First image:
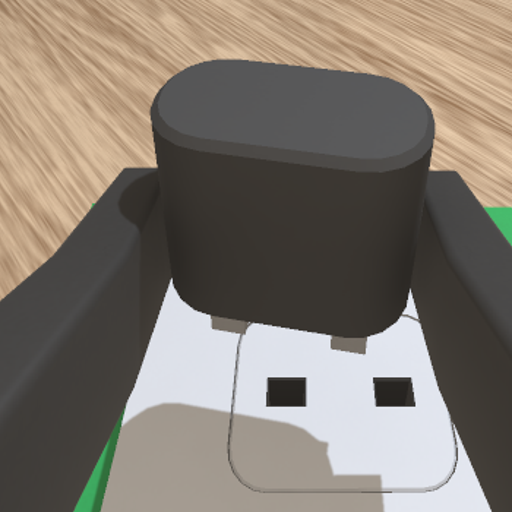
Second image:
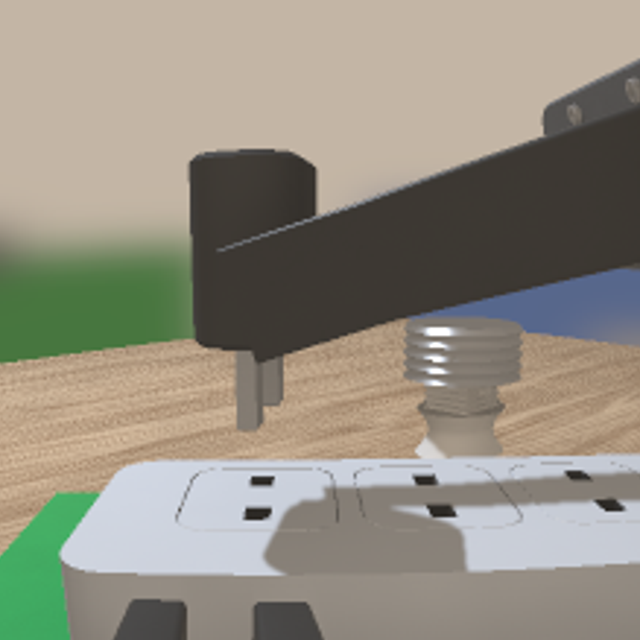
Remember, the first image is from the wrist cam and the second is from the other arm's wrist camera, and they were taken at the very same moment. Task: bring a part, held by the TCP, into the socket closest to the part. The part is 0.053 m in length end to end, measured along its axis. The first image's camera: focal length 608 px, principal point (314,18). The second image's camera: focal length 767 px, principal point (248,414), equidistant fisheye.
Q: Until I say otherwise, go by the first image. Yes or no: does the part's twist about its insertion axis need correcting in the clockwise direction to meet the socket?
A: No
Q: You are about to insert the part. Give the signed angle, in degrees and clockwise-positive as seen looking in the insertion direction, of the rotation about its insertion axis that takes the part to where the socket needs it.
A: -10°
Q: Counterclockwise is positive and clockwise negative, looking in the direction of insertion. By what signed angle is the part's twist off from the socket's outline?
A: -10°
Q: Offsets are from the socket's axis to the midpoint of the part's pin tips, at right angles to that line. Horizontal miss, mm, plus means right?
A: -10.4 mm
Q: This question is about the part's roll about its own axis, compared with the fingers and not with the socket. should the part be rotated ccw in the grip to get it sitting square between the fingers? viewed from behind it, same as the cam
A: yes
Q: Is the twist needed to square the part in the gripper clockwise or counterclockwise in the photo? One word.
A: counterclockwise
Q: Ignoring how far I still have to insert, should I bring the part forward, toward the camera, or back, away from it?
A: I should bring it back.
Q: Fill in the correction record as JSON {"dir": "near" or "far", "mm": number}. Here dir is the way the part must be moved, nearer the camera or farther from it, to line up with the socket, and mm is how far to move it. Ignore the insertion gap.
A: {"dir": "far", "mm": 2.1}
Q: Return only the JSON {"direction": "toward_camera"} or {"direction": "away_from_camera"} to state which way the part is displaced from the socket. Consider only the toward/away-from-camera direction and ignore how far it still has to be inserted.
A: {"direction": "toward_camera"}
